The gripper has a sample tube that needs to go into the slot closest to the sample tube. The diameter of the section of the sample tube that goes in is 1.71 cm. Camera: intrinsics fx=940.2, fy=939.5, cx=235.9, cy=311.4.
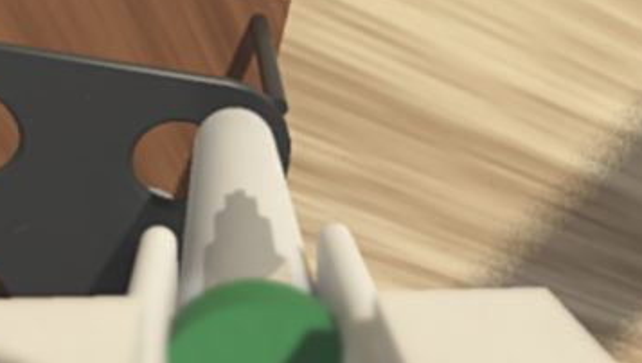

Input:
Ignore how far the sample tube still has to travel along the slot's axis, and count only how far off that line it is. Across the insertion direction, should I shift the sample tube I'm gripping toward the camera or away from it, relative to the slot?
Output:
I should shift it away from the camera.
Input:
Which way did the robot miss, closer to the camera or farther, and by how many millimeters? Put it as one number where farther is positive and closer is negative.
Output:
-9.5 mm
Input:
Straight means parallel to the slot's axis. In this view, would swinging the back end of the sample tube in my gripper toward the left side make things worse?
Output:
Yes
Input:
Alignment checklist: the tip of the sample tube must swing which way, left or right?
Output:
left
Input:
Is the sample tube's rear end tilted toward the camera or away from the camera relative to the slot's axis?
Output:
toward
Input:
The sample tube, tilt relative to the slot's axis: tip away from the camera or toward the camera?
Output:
away
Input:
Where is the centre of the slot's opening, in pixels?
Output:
[178, 165]
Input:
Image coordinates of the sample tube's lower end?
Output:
[234, 147]
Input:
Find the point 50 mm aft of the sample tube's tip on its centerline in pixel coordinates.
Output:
[239, 211]
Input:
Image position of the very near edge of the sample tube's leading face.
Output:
[231, 111]
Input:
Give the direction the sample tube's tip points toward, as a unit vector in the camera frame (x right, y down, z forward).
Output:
[-0.02, -0.37, 0.93]
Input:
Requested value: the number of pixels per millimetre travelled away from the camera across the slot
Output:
3.8
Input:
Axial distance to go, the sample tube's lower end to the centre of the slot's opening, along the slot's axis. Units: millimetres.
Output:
10.7 mm
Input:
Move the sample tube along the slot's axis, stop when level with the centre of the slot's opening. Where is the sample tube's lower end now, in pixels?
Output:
[230, 124]
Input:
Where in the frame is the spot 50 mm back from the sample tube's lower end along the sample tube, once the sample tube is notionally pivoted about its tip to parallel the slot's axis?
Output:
[253, 291]
